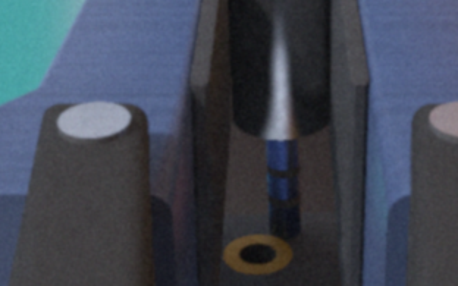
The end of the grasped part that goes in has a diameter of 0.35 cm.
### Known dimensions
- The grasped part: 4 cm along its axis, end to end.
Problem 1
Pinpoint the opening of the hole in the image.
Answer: (257, 254)
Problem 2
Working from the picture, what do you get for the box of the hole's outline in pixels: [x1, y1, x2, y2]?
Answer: [238, 243, 276, 265]
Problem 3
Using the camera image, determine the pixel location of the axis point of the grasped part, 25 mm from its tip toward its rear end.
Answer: (279, 17)
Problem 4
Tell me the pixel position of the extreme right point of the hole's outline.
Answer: (276, 254)
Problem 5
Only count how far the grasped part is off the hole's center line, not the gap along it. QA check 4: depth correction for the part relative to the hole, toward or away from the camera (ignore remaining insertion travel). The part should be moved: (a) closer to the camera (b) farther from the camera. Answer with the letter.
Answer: a
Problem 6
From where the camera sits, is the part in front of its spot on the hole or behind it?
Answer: behind
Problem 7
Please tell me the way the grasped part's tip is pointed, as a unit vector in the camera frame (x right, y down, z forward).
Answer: [0.03, 0.94, 0.34]
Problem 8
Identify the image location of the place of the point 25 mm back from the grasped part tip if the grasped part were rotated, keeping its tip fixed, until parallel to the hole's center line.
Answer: (285, 18)
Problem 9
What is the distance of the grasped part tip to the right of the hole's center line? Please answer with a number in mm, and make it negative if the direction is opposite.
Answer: +3.0
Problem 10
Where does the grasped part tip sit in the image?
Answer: (285, 233)
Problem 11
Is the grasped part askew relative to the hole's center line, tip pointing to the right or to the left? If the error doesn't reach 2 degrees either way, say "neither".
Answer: neither
